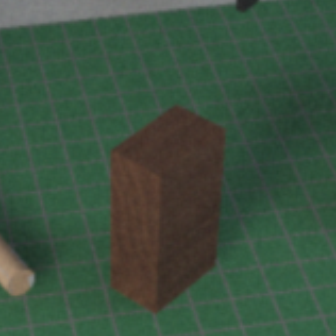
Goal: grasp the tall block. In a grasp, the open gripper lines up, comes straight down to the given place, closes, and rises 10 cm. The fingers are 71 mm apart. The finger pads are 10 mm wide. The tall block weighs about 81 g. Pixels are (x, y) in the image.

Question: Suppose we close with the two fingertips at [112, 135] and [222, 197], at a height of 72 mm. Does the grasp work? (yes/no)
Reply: yes
